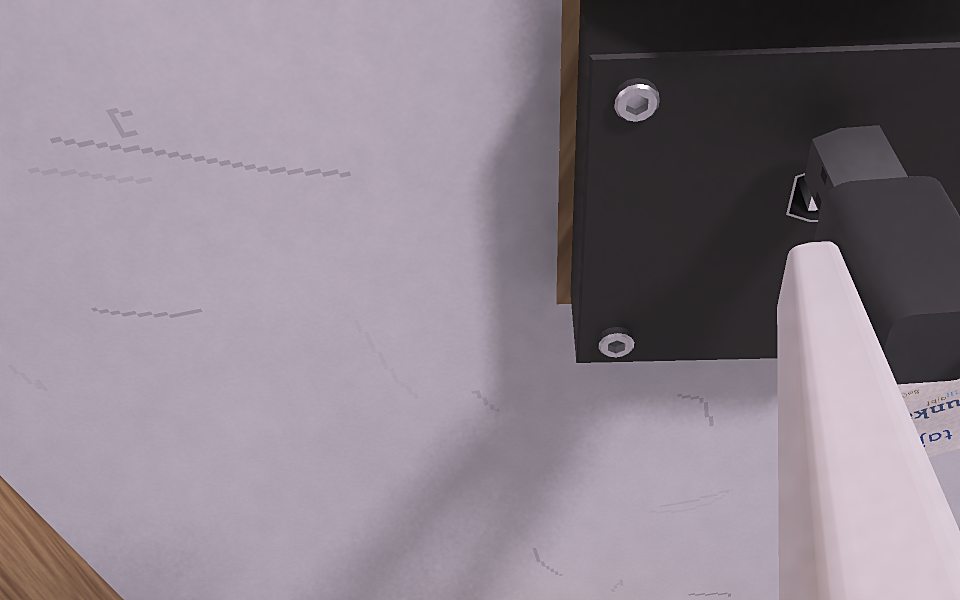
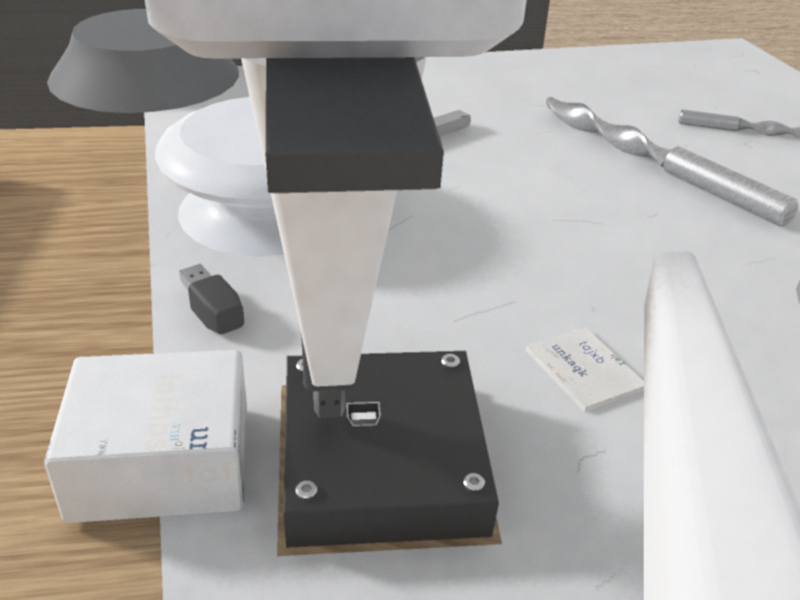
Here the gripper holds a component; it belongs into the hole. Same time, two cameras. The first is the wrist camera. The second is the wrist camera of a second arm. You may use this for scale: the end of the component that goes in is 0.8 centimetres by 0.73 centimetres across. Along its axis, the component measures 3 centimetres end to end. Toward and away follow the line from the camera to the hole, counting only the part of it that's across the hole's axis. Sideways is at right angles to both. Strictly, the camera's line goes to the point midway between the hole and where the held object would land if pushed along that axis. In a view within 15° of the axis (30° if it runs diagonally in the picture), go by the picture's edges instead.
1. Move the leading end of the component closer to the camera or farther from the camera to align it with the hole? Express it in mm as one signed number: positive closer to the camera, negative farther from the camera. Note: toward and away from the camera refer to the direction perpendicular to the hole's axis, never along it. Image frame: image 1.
-8.5
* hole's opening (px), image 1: (823, 194)
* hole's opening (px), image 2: (363, 413)
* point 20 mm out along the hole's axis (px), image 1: (867, 309)
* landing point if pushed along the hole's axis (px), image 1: (830, 135)
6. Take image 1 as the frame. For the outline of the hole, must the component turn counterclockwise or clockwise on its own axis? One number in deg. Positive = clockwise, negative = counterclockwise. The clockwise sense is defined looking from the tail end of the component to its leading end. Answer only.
2
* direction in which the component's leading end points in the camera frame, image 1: [-0.03, -0.70, 0.71]
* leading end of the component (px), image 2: (329, 408)
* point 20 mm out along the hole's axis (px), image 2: (365, 360)
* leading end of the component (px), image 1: (839, 155)
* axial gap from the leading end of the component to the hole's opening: 3.9 mm
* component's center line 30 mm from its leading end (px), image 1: (932, 346)
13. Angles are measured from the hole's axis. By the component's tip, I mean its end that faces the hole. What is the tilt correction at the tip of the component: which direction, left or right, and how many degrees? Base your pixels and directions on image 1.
Right, 2°
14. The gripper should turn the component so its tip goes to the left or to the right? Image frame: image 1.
So the tip goes to the right.
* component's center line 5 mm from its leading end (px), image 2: (329, 394)
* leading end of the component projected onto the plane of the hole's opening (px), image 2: (329, 418)
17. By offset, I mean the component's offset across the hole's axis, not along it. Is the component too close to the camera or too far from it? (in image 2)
Too close
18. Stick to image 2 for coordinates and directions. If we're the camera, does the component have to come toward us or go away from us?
away from us
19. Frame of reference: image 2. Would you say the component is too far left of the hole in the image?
Yes
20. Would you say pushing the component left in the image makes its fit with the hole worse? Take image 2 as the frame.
Yes
